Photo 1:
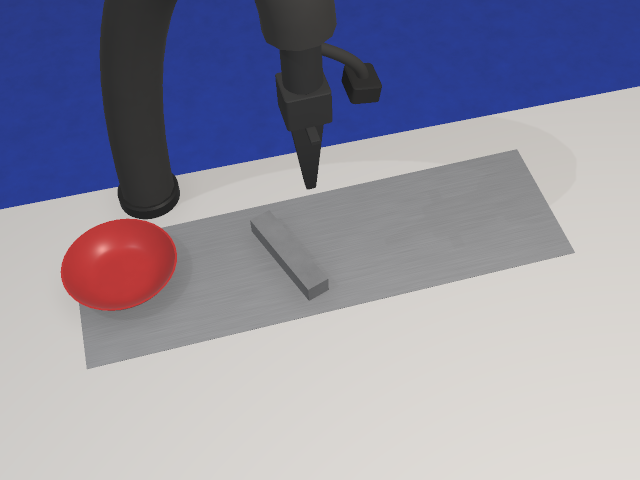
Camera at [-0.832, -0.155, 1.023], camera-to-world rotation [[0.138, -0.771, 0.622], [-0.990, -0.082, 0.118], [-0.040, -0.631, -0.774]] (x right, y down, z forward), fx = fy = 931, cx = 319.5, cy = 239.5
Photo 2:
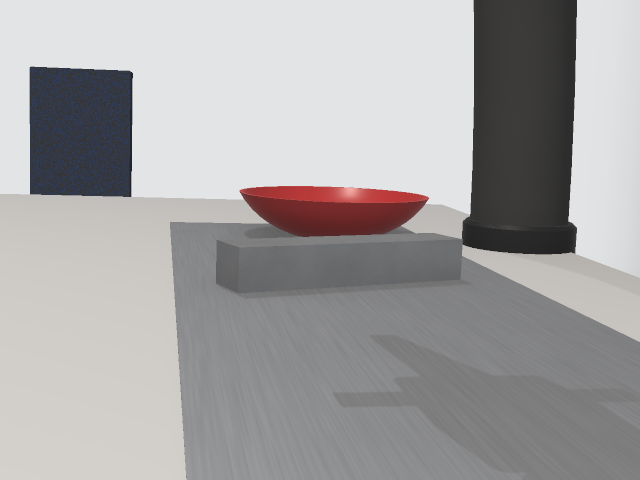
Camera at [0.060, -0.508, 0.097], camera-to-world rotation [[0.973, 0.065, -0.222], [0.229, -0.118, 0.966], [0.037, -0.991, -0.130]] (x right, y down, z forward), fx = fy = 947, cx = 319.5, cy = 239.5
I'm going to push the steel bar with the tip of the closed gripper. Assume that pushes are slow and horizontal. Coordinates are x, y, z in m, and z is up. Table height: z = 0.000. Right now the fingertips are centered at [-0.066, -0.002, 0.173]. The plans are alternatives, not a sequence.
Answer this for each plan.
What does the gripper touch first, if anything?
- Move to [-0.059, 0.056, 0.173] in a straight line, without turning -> Nothing
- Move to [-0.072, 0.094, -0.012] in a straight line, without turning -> The table
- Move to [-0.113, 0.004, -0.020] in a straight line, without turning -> The steel bar
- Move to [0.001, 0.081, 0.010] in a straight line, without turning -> The steel bar
